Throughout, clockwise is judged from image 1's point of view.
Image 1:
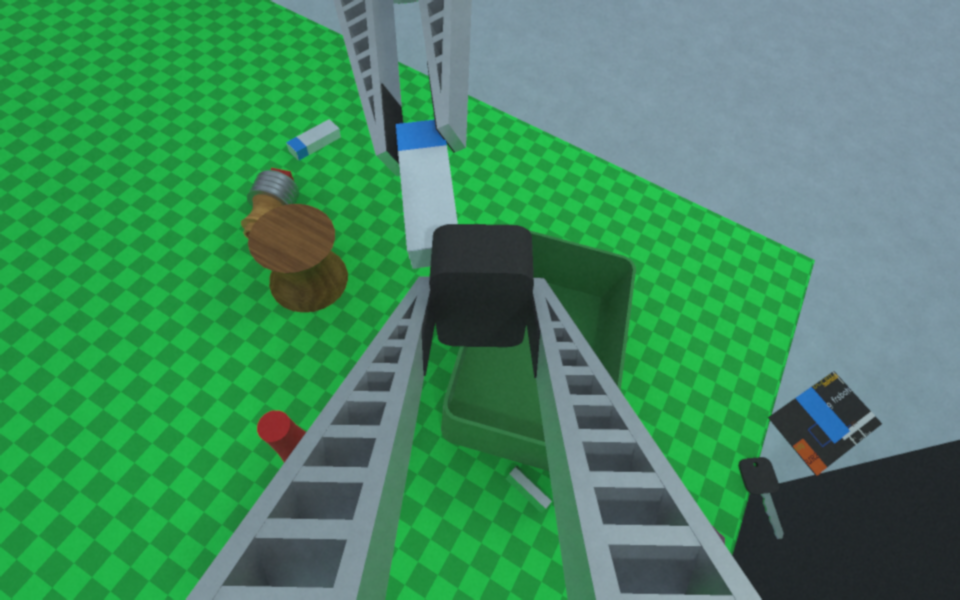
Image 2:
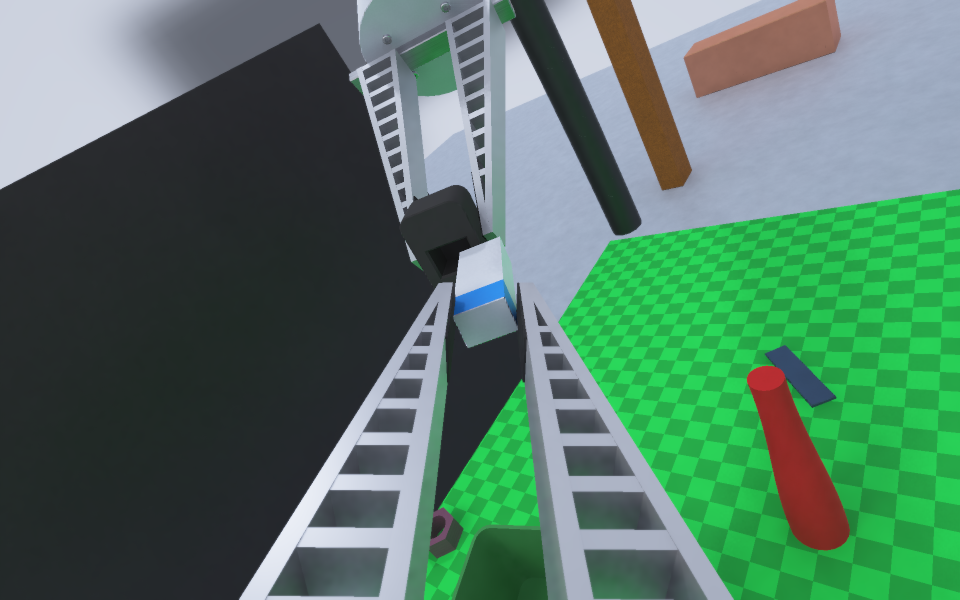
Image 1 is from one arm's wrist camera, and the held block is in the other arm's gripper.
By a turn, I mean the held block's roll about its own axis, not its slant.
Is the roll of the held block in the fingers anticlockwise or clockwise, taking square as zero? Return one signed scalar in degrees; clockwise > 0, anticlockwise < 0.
23
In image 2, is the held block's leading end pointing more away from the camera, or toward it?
Away
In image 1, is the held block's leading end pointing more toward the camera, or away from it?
Toward
